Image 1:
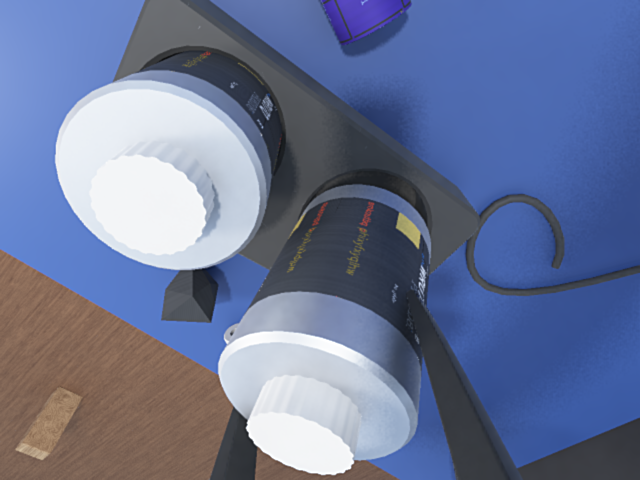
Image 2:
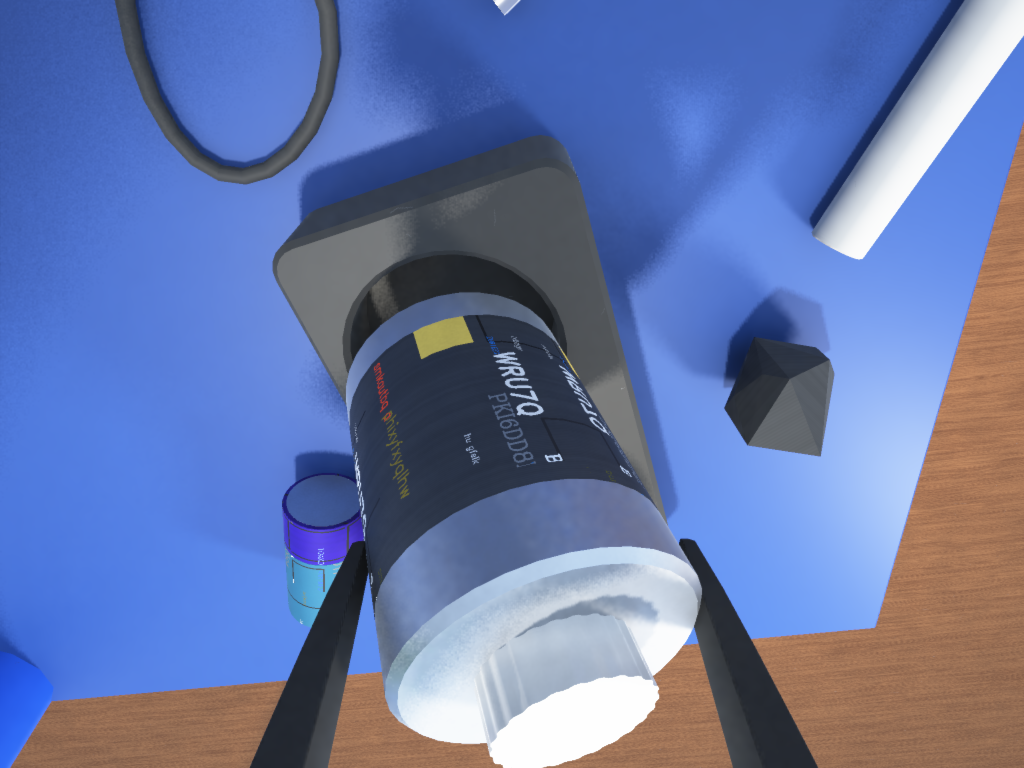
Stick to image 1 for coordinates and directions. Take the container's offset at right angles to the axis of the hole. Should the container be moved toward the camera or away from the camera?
away from the camera
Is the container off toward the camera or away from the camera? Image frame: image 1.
toward the camera
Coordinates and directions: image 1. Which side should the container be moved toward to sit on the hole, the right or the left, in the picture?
right
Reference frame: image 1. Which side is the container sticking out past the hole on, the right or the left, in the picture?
left
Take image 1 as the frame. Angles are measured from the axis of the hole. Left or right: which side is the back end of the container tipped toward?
Left
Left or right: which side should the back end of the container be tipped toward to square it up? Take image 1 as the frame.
Right
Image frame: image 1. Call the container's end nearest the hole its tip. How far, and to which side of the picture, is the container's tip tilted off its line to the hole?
17° to the right
